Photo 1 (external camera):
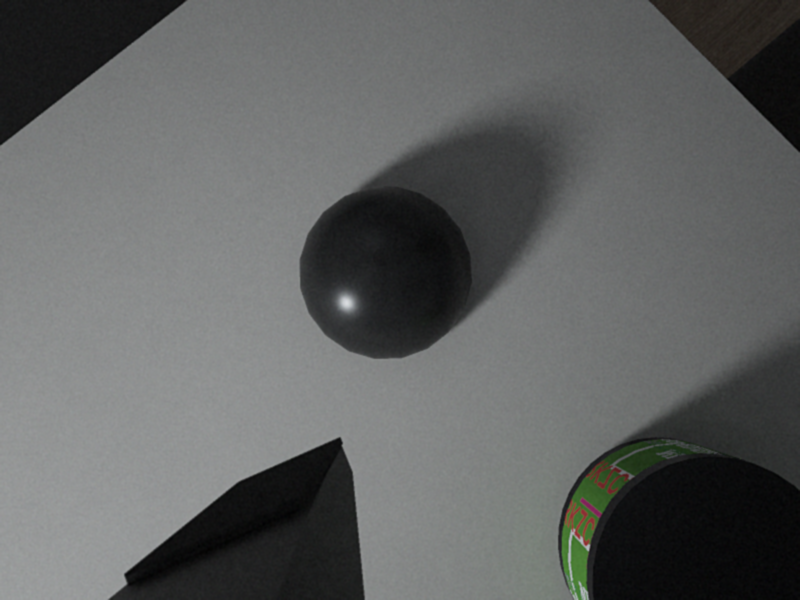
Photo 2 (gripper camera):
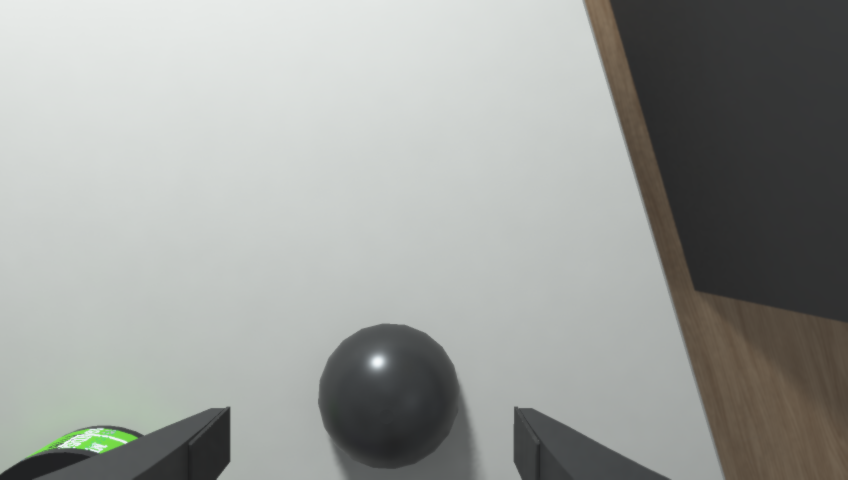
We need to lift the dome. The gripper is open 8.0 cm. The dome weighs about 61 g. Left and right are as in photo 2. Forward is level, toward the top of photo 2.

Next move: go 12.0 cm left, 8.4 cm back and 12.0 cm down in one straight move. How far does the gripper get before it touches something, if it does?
About 15.4 cm
